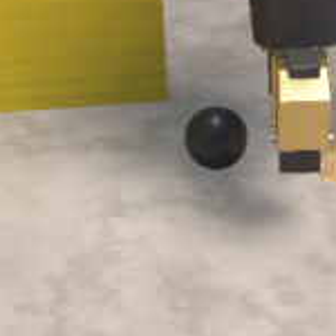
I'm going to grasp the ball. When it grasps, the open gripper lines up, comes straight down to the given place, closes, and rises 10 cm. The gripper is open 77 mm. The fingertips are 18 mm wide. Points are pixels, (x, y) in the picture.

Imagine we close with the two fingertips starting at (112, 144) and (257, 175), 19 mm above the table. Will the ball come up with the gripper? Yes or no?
No
